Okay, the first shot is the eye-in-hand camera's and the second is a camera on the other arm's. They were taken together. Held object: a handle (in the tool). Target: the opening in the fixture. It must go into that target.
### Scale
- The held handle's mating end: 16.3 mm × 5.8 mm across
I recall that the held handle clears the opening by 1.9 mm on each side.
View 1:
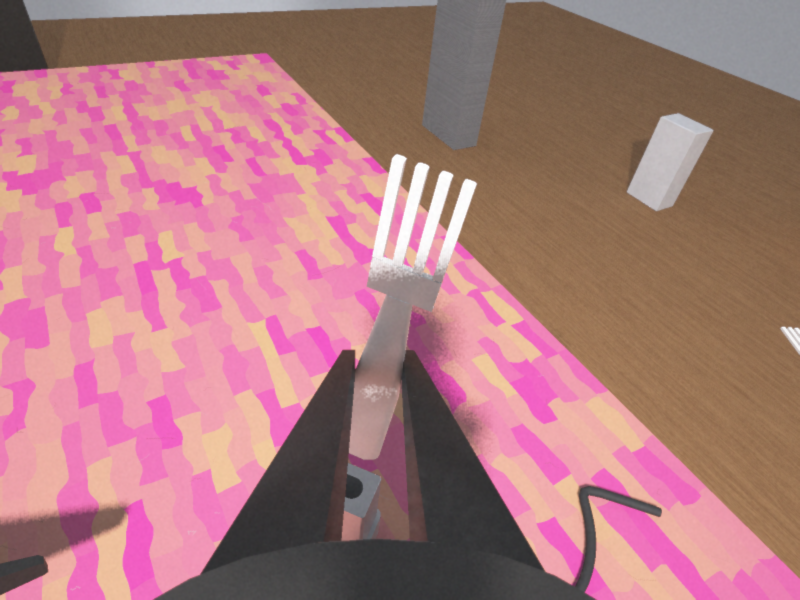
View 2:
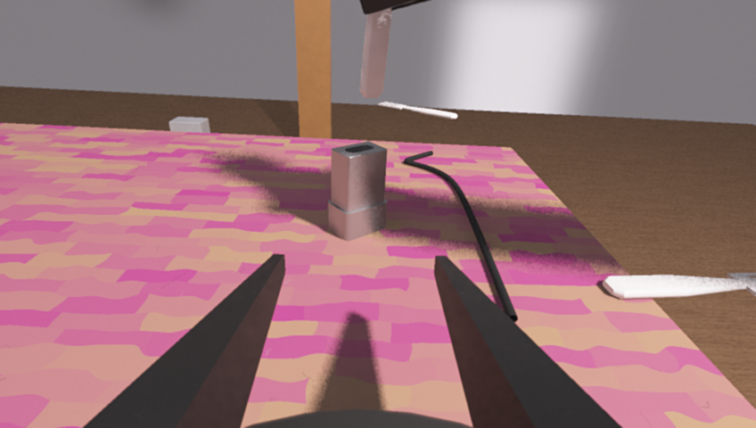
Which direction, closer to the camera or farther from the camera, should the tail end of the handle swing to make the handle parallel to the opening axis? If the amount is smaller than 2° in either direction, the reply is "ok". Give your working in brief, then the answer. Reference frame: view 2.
If it were straight, the handle would be seen about 79° from end-on
It's seen about 83° from end-on
Its tail end leans 83 - 79 = 4° farther from the camera, so its leading end points closer to the camera
Answer: closer

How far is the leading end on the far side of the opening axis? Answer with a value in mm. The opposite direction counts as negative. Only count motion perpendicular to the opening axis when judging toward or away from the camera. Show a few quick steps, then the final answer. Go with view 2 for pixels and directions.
View 2: leading end at [370, 97], opening at [359, 148]
View 1: leading end at [357, 452], opening at [340, 482]
Let g be the gap along the axis, d the offset away from view 2's camera, and s the offset to the right in view 2
s ≈ 5.6 mm
In view 2 it looks 30.2 mm out along the axis: 0.95 g + 0.31 d = 30.2
In view 1 it looks 6.1 mm across the axis (right is positive): 0.89 d + 0.45 s = 6.1
Solving: g = 30.5 mm, d = 4.0 mm
Answer: 4.0

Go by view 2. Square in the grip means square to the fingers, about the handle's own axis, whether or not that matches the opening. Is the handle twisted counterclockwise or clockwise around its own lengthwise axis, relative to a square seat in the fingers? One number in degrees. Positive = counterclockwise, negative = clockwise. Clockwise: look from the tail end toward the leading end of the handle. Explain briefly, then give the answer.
Across its leading end, its midline runs from [364, 97] to [376, 97]
Square in the fingers, that would run from [366, 97] to [374, 97]
So it's rolled about 20° clockwise
Answer: -20

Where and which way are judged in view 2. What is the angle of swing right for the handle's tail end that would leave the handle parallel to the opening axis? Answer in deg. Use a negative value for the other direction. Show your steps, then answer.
Leading end at [370, 97]
30 mm back along its center line: [376, 42]
If it were straight, that would be at [372, 42]
The difference has a component of 3.7 px right
At about 1.78 px/mm, that's 3.7 / 1.78 = 2.1 mm
Its tail end leans asin(2.1 / 30) = 4° that way, so its leading end points left
Answer: -4
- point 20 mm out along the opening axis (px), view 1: [340, 458]
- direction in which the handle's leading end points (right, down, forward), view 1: [-0.19, 0.71, 0.68]
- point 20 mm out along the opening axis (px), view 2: [360, 116]
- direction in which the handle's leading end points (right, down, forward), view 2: [-0.12, 0.92, 0.38]
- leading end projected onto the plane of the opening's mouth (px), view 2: [368, 147]
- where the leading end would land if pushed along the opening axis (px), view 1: [355, 489]

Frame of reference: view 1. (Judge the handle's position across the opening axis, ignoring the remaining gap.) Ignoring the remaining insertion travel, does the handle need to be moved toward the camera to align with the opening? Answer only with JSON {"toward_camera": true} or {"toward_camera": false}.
{"toward_camera": false}
